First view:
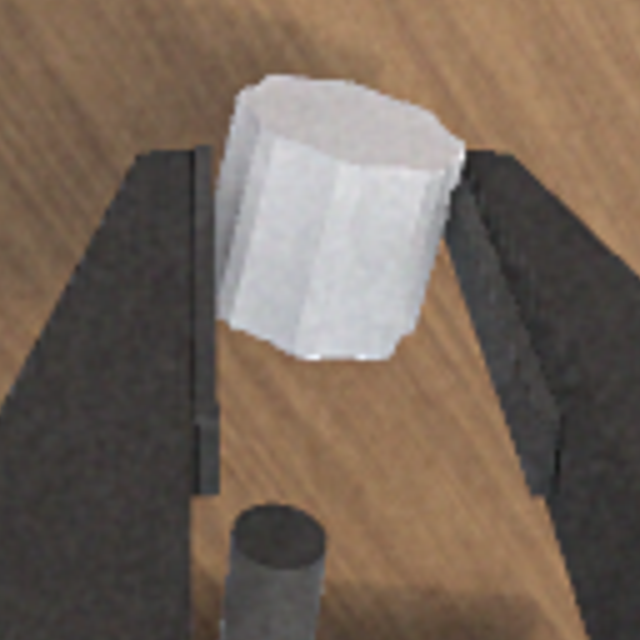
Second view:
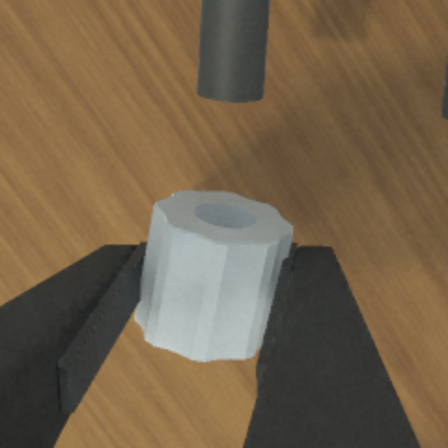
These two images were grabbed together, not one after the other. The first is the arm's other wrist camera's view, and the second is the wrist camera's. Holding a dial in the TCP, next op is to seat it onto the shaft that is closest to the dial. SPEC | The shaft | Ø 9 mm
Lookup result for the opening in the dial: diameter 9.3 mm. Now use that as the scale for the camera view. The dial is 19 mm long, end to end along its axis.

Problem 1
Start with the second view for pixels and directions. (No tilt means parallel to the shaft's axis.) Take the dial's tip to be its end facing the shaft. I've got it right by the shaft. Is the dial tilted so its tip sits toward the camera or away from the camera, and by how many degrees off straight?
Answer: Tip toward the camera, 2.4°
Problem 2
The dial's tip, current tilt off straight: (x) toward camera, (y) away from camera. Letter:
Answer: x
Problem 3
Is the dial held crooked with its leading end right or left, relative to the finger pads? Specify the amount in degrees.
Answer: right, 12.2 degrees
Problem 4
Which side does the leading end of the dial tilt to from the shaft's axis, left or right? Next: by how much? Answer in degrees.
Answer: right, 7.0 degrees
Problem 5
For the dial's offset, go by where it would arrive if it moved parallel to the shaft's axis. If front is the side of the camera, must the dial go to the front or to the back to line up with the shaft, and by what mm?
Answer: To the front, 8 mm.
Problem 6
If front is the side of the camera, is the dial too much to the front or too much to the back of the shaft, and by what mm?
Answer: Too much to the back, 8 mm.
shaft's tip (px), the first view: [279, 535]
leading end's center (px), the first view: [303, 301]
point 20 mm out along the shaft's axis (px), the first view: [303, 347]
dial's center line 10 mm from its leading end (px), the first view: [329, 205]
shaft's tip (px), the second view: [230, 94]
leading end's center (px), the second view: [225, 215]
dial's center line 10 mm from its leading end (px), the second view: [213, 276]
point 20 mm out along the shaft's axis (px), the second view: [221, 233]
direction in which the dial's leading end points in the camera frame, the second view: [0.22, -0.94, -0.26]
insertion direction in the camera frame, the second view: [0.10, -0.96, -0.24]
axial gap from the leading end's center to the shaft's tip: 2.0 cm
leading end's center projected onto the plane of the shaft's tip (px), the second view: [233, 83]
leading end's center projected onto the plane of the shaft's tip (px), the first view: [281, 481]
